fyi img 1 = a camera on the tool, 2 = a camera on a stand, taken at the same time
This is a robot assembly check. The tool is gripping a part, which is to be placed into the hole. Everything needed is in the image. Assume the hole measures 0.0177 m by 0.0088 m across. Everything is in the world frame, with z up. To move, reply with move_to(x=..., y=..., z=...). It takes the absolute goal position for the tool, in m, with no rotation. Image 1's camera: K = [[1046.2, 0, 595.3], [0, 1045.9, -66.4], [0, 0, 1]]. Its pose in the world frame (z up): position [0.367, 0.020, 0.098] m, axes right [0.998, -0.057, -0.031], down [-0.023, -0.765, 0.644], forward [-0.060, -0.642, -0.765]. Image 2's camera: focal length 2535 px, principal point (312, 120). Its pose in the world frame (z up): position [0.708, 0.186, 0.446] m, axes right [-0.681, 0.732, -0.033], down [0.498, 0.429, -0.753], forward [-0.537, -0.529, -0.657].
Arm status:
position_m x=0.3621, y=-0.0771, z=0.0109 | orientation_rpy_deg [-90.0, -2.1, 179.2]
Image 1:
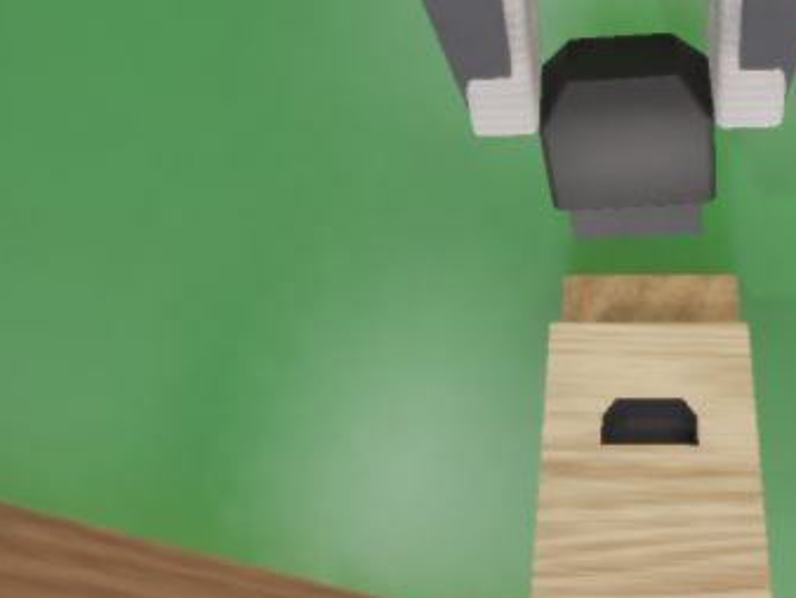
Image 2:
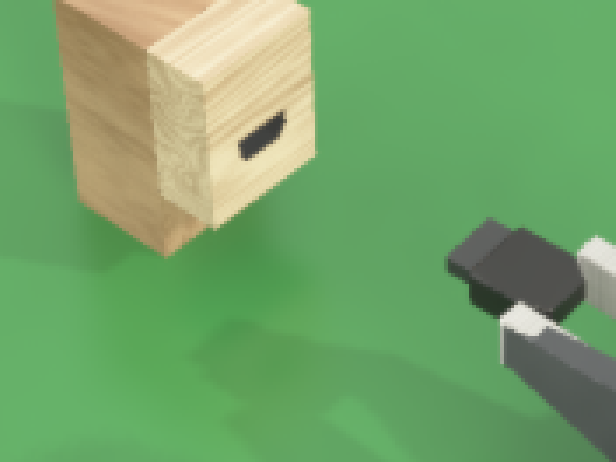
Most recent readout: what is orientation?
[-90.0, -2.1, 179.2]

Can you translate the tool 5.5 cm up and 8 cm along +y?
move_to(x=0.3621, y=0.0029, z=0.0659)
